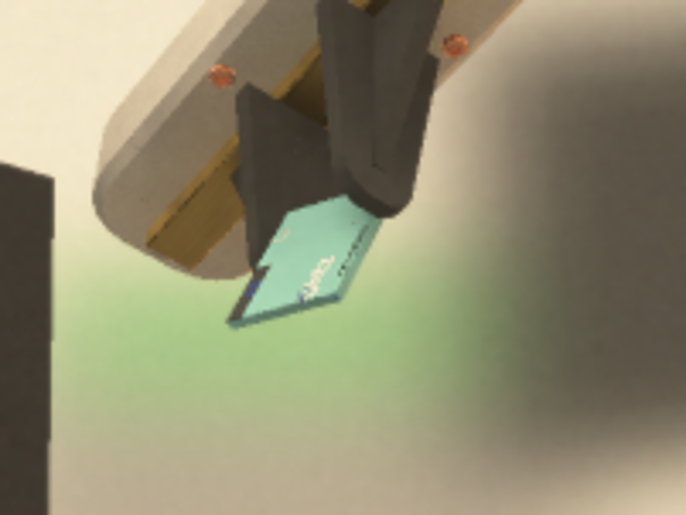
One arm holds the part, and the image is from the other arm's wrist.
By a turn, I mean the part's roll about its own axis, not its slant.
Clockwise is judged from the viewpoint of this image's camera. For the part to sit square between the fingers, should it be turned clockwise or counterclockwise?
counterclockwise
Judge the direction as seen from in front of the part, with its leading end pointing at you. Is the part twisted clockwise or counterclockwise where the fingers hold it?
clockwise
